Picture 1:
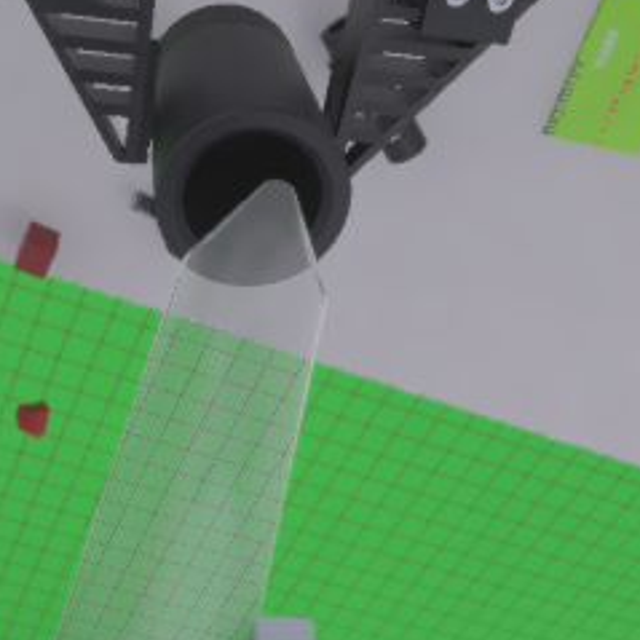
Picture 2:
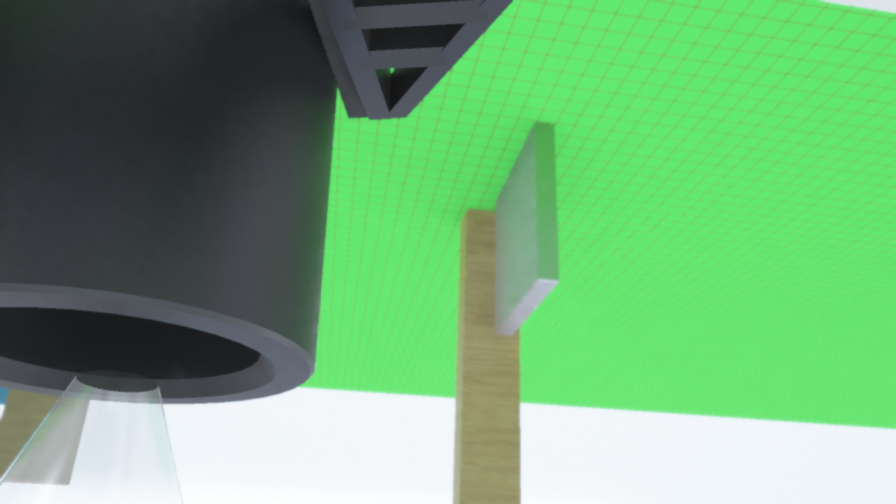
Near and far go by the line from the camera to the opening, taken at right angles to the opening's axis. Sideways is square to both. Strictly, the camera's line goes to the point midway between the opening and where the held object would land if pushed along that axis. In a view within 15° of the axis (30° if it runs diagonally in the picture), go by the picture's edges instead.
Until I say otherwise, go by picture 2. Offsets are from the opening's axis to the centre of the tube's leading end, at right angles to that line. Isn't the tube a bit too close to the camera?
Yes
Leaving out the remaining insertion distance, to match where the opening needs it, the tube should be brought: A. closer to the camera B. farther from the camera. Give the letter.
B
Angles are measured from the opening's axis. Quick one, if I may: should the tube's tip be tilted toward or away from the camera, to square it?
Away
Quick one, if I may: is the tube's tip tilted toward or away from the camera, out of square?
Toward
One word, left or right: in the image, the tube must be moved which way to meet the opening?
left
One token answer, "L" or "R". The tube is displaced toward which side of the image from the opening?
R
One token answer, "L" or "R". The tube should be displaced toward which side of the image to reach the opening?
L
